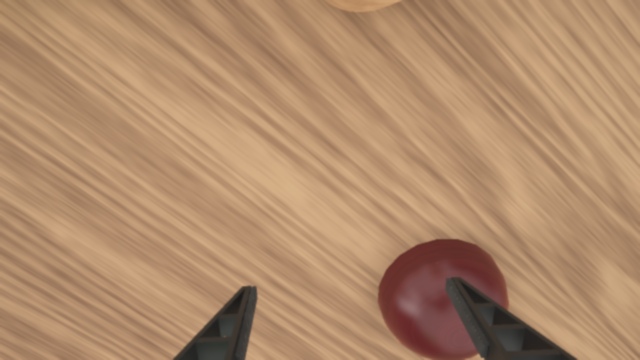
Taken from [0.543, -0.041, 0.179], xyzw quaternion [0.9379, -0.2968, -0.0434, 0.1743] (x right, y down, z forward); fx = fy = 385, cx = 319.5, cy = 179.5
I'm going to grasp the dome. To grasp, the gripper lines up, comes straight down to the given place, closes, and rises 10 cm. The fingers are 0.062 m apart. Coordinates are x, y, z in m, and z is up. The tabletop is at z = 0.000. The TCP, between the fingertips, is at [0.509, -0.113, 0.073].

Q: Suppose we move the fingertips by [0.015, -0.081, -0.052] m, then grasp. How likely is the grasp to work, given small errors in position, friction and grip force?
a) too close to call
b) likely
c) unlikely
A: c

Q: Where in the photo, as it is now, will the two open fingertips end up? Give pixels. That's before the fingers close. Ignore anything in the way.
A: [392, 321] and [513, 316]

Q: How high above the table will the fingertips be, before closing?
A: 0.021 m
